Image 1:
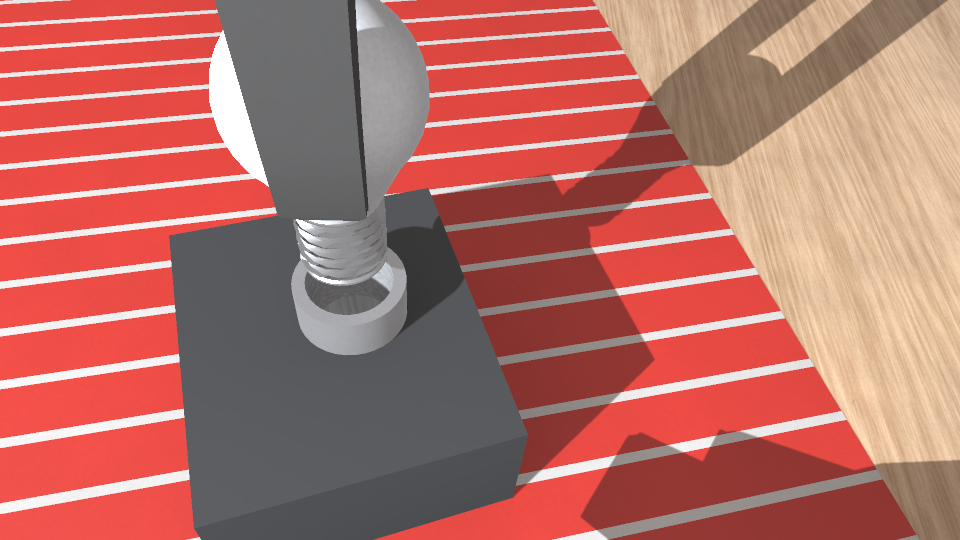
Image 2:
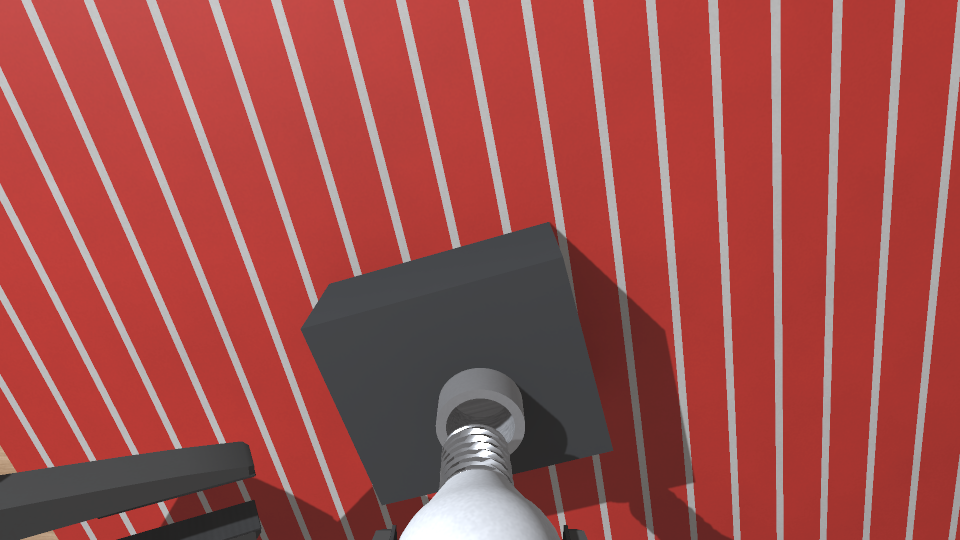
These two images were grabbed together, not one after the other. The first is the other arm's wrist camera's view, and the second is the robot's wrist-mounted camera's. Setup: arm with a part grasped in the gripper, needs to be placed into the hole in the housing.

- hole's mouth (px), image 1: [349, 279]
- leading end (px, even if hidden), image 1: [345, 255]
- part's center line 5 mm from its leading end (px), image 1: [342, 237]
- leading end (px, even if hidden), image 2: [475, 450]
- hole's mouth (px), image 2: [480, 427]
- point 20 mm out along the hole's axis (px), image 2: [480, 482]
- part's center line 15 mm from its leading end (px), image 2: [476, 494]
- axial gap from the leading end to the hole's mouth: 9.1 mm
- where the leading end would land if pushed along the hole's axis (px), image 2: [475, 427]
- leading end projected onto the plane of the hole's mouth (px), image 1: [348, 284]
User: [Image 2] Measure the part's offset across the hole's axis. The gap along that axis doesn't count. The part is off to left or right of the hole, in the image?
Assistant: Left
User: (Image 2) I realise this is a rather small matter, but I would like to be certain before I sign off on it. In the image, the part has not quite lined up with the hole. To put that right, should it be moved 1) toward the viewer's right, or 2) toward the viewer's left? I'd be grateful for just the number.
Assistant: 1
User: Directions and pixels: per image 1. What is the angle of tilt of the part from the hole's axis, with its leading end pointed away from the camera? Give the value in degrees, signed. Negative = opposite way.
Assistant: -2
